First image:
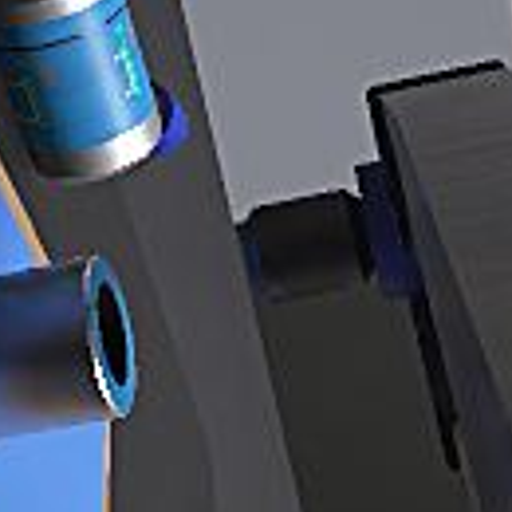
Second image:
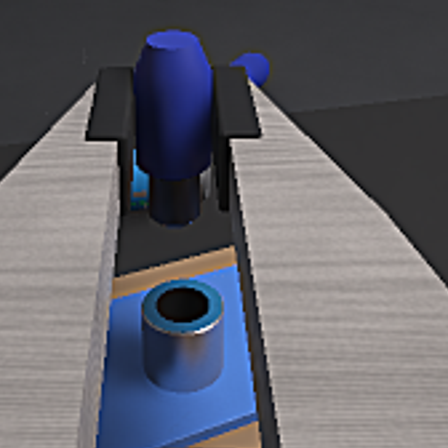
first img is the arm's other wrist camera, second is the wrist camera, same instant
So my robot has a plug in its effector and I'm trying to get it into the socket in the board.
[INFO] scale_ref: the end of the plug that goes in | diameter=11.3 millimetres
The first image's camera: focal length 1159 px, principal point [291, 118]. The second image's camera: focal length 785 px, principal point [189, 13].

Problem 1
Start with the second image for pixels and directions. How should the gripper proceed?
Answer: Move the plug 1.5 mm right and 9.0 mm towards the camera. Then push it straight in.

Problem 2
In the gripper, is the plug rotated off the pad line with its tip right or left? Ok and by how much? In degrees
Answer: 0.0°

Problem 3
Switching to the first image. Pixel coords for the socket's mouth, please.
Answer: [112, 334]

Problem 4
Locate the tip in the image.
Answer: [249, 258]

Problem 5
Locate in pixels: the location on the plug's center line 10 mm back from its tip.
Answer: [334, 240]

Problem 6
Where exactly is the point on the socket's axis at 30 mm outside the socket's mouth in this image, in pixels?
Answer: [383, 278]

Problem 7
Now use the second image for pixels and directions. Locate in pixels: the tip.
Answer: [174, 217]

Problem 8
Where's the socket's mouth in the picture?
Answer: [182, 304]

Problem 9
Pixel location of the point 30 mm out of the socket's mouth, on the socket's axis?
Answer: [181, 179]

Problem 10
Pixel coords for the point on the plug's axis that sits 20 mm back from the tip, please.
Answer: [173, 134]

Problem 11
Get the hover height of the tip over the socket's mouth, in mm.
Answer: 15.4 mm

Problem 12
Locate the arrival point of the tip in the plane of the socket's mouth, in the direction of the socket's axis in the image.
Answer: [175, 277]

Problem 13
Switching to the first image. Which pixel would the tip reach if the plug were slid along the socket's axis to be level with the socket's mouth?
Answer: [119, 284]

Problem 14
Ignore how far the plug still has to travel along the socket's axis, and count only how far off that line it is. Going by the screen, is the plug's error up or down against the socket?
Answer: The error is up on the screen.
